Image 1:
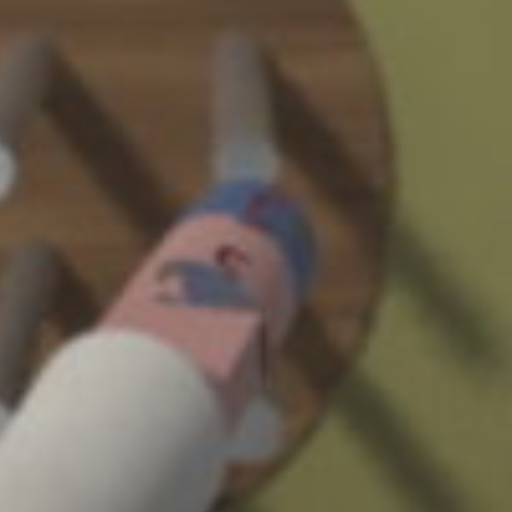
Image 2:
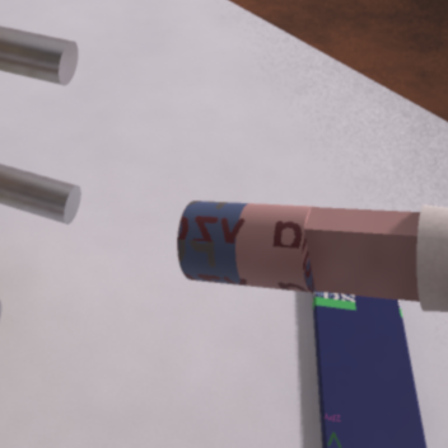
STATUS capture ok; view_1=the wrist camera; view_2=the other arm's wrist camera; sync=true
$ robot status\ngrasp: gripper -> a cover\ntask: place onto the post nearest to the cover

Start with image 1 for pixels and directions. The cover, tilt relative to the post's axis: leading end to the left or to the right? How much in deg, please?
Right, 16°
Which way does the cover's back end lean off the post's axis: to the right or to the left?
Left
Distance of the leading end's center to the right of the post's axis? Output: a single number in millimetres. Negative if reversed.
-0.1
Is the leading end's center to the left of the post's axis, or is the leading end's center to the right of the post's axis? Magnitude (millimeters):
Left, 0.1 mm
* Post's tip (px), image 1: [246, 167]
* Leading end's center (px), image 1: [250, 246]
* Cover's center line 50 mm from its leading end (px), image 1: [90, 491]
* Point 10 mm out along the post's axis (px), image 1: [248, 195]
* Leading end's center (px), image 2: [192, 240]
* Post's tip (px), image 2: [72, 204]
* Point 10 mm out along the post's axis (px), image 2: [117, 218]
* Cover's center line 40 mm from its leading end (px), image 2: [417, 257]
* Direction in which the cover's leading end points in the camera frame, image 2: [-0.85, 0.01, 0.53]
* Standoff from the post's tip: 25.6 mm
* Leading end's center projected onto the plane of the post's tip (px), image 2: [72, 204]
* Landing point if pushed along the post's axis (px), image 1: [245, 167]
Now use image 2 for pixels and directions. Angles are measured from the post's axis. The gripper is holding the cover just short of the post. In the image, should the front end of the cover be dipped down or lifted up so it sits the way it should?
up
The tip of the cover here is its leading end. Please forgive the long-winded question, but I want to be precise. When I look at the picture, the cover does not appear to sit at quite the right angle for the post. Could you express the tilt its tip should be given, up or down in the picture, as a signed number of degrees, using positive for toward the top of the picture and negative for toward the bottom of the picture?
+11°
